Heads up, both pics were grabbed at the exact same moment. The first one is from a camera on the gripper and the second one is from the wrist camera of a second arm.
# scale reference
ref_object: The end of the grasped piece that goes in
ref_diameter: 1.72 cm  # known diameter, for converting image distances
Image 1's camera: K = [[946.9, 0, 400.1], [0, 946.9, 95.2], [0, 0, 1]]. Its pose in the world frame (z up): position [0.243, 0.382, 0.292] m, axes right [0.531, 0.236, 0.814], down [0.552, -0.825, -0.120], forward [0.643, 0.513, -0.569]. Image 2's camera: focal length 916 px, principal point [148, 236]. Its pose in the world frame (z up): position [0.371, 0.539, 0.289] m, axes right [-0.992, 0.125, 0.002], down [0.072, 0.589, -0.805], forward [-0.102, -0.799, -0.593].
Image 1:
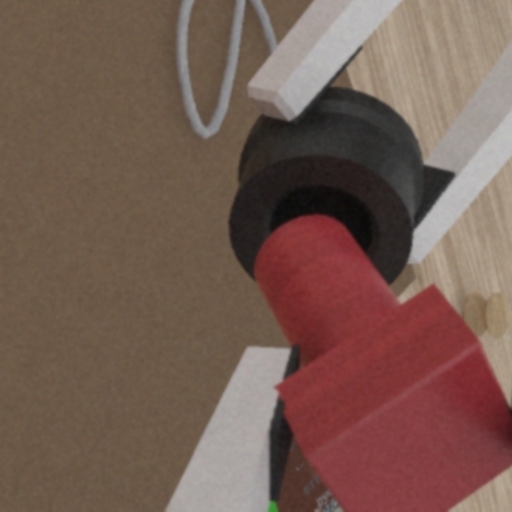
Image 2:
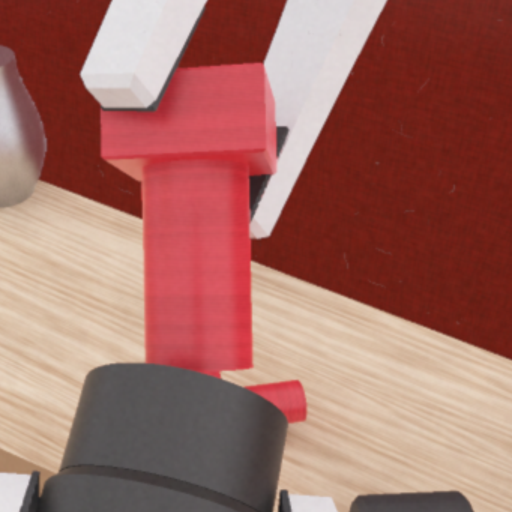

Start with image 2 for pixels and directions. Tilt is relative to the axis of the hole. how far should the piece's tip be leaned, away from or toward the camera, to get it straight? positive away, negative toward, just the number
-24°
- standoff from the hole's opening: 7 mm
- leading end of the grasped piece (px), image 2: [199, 368]
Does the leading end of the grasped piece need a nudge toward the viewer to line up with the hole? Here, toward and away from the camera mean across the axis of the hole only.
yes
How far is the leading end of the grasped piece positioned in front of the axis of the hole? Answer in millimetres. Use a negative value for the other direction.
-2
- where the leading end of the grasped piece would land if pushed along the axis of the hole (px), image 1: [309, 235]
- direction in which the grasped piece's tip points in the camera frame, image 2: [0.02, 1.00, -0.08]
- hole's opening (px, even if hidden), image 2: [185, 404]
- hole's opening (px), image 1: [320, 234]
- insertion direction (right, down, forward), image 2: [-0.23, 0.86, -0.46]
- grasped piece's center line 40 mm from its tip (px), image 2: [194, 119]
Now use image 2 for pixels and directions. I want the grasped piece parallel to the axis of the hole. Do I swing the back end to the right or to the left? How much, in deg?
right, 14°
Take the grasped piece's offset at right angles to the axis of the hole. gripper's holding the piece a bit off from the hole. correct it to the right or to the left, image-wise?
to the left
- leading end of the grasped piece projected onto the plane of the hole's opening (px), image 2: [189, 409]
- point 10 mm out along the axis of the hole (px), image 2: [198, 345]
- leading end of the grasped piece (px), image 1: [304, 260]
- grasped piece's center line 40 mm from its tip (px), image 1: [409, 427]
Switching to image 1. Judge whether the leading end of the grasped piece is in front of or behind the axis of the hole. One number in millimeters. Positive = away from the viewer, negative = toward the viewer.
1
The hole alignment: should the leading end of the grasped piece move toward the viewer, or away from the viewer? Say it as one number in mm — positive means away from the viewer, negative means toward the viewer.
-1
